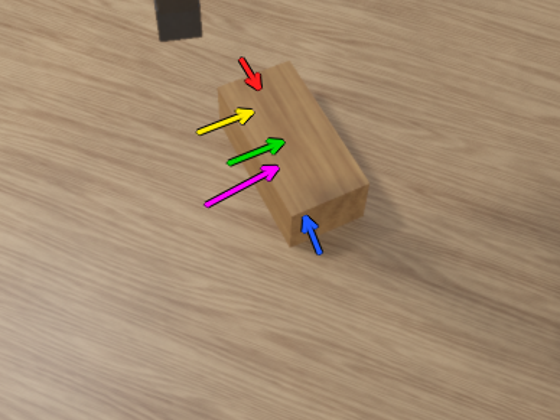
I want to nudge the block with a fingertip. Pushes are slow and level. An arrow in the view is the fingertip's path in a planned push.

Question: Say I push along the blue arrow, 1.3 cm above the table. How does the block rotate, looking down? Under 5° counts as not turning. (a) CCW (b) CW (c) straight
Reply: c
